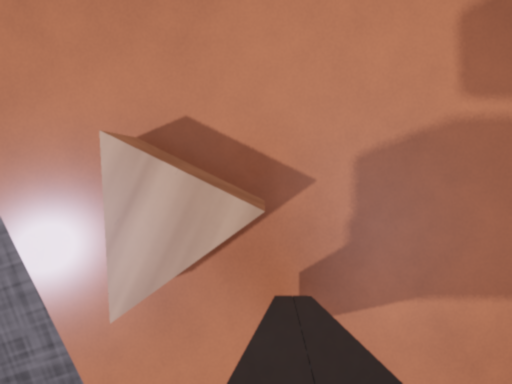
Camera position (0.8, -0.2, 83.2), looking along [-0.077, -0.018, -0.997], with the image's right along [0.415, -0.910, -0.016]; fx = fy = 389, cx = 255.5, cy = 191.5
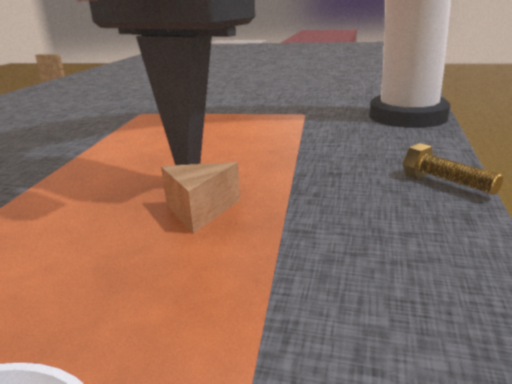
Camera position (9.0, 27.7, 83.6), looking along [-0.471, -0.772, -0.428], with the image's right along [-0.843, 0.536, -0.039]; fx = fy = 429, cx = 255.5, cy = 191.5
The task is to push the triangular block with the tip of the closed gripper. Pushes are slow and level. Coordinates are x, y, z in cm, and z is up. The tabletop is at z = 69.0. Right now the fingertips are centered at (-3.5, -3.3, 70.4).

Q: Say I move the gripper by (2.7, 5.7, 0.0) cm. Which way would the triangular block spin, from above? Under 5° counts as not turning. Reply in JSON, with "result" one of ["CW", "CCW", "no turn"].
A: {"result": "CCW"}
